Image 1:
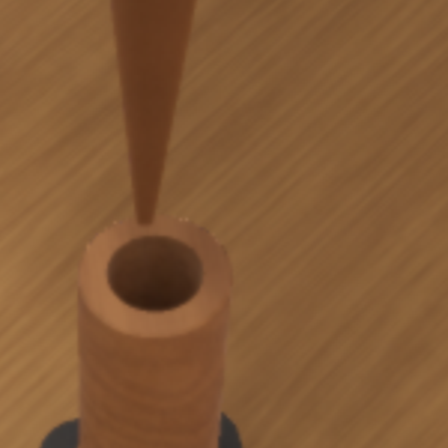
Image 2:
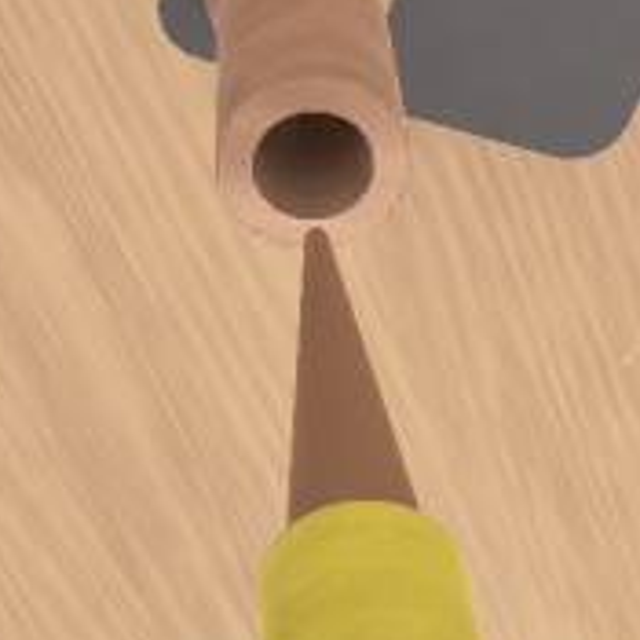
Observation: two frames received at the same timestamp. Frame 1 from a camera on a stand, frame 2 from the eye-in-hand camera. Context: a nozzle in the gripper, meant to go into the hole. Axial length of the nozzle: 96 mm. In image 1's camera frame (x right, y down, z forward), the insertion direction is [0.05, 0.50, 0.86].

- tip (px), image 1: (144, 218)
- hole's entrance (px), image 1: (155, 273)
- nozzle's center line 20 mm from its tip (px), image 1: (149, 105)
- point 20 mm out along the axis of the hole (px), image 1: (159, 165)
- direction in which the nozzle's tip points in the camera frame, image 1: [0.05, 0.48, 0.88]
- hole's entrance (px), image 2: (313, 166)
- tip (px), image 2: (316, 237)
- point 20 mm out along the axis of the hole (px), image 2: (321, 270)
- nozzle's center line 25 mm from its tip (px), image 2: (336, 390)
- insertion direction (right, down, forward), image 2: [0.03, -0.54, 0.84]
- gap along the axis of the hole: 11 mm
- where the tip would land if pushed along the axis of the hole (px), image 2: (311, 181)
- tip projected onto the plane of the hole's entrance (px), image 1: (143, 277)

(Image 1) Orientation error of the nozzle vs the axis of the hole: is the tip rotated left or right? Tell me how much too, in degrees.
0.3° left

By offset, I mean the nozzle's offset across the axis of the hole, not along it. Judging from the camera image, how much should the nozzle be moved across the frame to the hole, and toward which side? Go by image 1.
1 mm toward the right

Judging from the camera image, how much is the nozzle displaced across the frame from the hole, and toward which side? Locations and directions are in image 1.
1 mm toward the left
